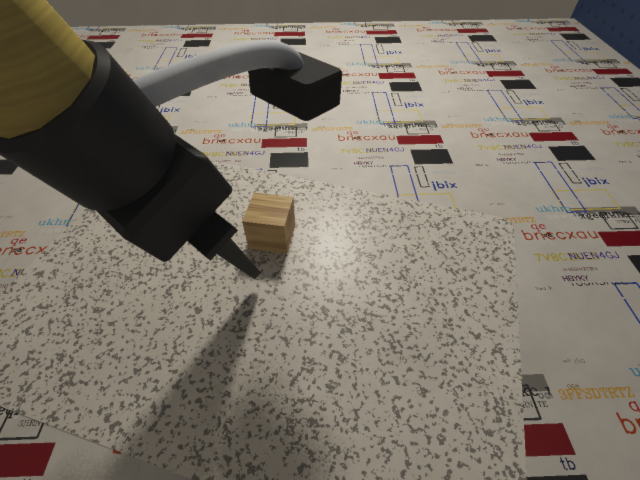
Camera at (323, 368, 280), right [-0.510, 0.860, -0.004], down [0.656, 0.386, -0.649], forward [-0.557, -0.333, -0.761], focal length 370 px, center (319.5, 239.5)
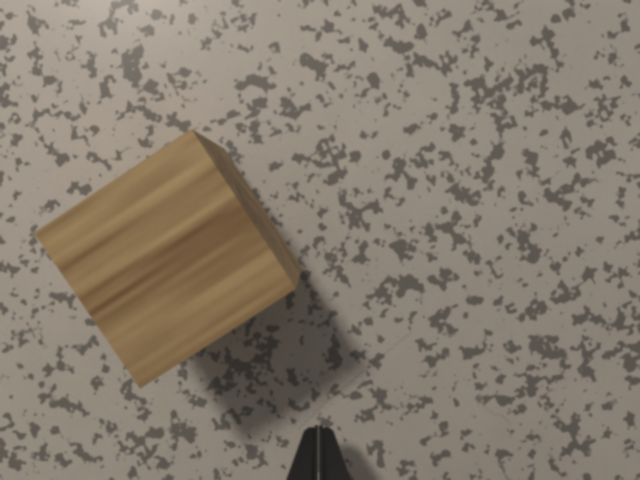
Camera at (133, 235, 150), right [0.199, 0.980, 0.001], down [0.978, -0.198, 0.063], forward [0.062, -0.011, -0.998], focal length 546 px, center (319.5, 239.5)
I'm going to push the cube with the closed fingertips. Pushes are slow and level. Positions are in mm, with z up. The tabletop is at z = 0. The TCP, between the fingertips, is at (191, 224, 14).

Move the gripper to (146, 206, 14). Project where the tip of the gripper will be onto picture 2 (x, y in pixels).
(215, 281)

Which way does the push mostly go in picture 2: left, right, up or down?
up

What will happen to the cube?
It slides along with almost no turn.

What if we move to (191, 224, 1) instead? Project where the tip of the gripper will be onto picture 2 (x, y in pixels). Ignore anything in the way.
(321, 415)
